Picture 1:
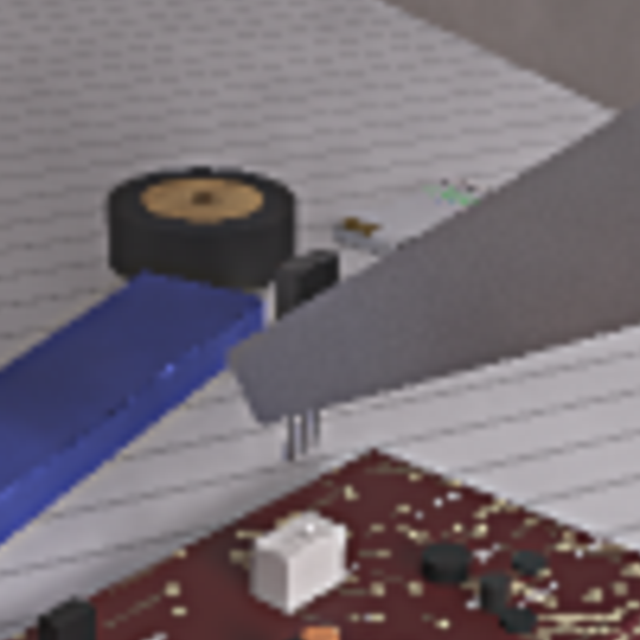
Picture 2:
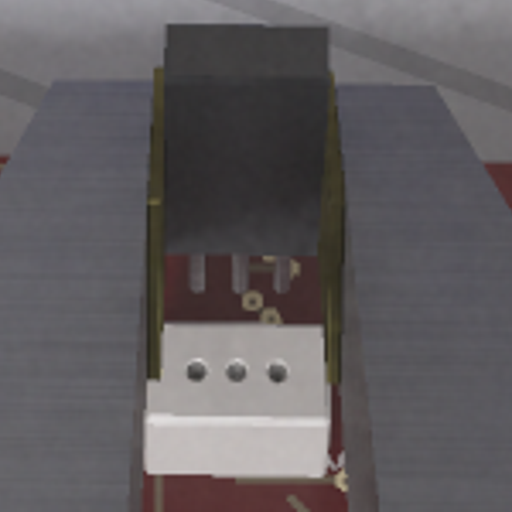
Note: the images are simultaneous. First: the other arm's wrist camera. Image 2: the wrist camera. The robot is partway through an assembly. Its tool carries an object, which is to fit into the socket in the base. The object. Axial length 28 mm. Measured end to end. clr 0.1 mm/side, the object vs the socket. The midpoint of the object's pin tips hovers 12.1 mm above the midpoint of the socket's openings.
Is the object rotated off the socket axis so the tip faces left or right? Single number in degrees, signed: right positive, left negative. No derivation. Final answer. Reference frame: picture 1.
0
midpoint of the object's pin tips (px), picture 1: (302, 453)
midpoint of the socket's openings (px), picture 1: (299, 533)
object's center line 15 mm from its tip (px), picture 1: (305, 349)
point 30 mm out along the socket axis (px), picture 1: (305, 329)
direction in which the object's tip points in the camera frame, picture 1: [-0.02, 0.88, 0.47]
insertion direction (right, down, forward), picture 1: [-0.02, 0.88, 0.47]
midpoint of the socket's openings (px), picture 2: (237, 370)
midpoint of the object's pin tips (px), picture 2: (239, 285)
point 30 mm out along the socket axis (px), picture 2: (244, 140)
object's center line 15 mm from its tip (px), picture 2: (243, 165)
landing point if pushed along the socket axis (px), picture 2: (237, 370)
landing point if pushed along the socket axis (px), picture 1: (299, 533)
